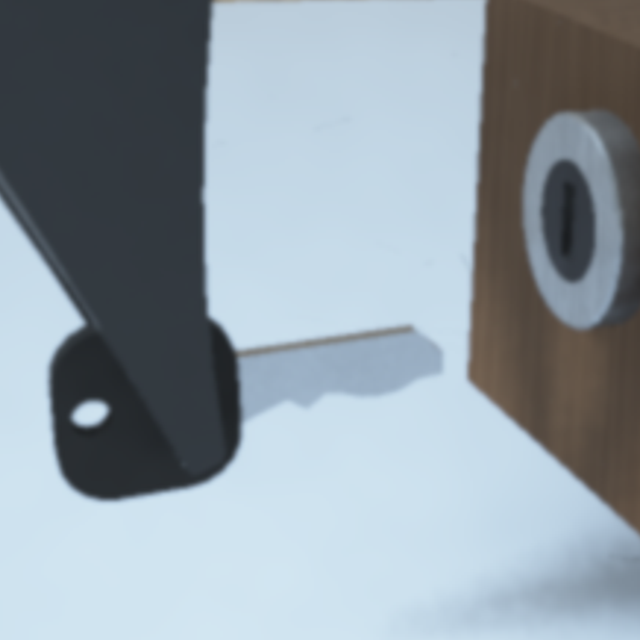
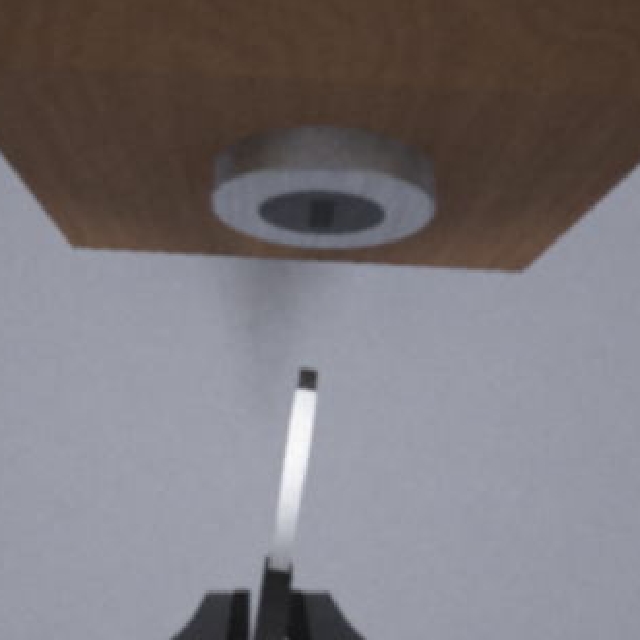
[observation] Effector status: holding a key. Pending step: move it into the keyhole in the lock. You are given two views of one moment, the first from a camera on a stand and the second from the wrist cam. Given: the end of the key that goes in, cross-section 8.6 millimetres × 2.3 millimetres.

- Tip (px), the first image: (440, 359)
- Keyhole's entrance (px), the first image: (568, 220)
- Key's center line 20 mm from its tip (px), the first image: (265, 386)
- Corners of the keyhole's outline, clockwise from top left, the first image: (564, 179), (575, 186), (571, 262), (560, 254)
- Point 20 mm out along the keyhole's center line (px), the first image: (407, 235)
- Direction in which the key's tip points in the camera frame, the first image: [0.92, -0.09, 0.38]
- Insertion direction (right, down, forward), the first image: [0.87, -0.04, 0.50]
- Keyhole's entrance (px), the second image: (321, 214)
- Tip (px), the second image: (309, 369)
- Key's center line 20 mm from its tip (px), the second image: (283, 536)
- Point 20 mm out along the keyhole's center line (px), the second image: (314, 390)
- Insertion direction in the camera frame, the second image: [0.06, -0.94, 0.33]
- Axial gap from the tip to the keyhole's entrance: 15.3 mm
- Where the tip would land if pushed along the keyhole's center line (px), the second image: (313, 254)
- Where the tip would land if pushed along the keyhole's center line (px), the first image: (560, 344)
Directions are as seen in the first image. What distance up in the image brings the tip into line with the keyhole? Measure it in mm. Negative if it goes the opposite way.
14.3
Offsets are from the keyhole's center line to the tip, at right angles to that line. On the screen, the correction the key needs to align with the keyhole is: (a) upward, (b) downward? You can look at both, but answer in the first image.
(a) upward
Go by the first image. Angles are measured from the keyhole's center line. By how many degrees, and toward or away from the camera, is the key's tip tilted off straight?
7 degrees, toward the camera.
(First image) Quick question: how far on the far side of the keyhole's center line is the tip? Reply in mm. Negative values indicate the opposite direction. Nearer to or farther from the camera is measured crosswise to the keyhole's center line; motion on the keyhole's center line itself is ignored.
5.4
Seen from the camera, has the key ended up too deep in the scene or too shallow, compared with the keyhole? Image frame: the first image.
Too deep
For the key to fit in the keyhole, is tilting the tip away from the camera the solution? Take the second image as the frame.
Yes
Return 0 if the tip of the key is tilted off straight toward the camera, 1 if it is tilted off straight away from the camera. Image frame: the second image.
0
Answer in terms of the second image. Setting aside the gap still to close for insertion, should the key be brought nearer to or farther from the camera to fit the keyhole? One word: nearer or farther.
nearer
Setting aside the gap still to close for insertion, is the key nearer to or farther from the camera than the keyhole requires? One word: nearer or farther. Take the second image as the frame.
farther
